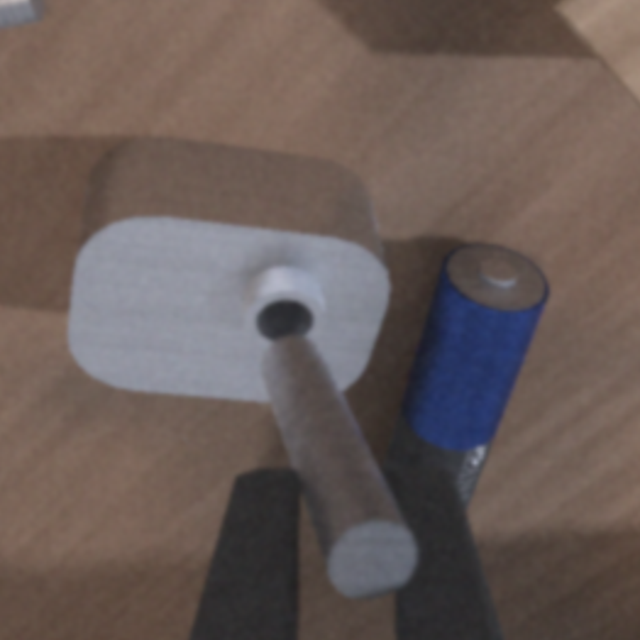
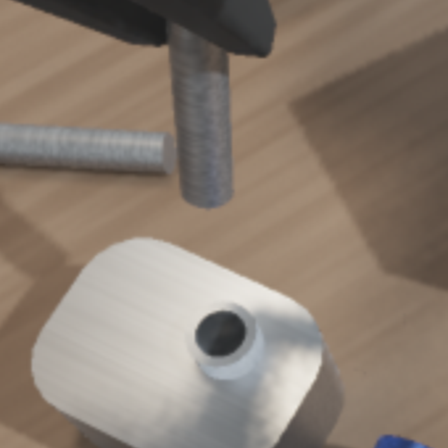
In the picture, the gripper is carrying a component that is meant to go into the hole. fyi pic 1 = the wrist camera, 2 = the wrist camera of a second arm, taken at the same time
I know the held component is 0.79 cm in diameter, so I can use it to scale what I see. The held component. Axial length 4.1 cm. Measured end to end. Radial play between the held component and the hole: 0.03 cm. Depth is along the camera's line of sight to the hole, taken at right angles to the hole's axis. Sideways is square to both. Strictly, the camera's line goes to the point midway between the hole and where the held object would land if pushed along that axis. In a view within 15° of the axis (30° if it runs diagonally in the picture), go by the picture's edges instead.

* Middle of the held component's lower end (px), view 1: (292, 365)
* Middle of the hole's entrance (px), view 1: (284, 321)
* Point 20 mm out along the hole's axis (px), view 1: (294, 423)
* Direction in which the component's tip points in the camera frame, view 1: [-0.21, -0.31, 0.93]
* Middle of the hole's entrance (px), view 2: (220, 333)
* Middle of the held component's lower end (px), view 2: (207, 190)
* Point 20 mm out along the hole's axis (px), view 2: (184, 278)
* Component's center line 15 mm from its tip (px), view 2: (202, 110)
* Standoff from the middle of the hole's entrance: 23 mm
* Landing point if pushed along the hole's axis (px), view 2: (245, 261)
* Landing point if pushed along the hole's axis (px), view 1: (281, 249)

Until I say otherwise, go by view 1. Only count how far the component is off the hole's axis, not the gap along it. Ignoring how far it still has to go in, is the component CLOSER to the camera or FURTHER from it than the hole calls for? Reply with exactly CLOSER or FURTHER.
CLOSER

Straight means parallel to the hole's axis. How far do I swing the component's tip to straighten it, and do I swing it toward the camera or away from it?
20°, toward the camera

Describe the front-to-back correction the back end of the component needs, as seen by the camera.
Leaning away from the camera

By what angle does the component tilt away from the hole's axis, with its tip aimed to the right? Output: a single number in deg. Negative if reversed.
-7

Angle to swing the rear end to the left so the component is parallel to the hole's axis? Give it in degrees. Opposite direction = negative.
+7

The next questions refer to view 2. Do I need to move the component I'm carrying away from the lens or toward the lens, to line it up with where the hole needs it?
I need to move it toward the lens.

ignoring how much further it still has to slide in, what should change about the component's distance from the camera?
make it closer
